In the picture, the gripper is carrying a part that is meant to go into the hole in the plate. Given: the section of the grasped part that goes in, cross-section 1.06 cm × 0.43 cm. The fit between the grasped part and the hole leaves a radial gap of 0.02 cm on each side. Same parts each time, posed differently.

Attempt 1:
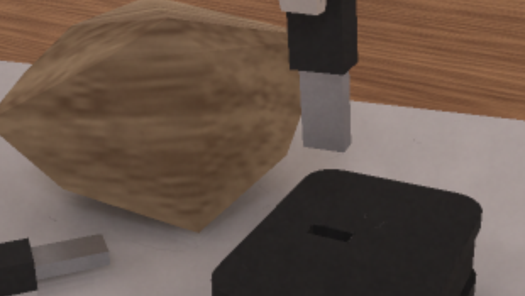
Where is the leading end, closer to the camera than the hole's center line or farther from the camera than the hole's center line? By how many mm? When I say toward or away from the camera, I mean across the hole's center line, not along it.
1.0 mm farther

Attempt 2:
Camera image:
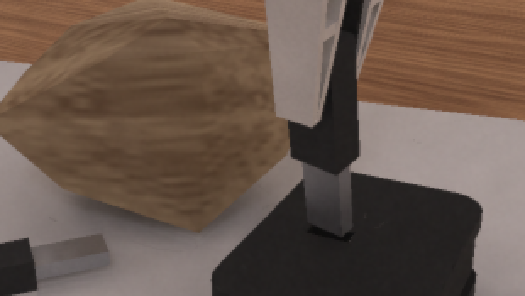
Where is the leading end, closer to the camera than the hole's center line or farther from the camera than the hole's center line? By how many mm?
1.4 mm closer

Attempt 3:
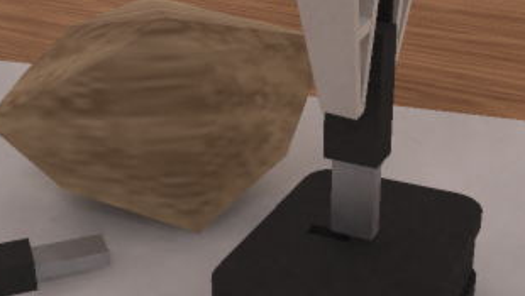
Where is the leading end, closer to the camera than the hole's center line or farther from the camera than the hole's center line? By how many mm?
3.5 mm closer
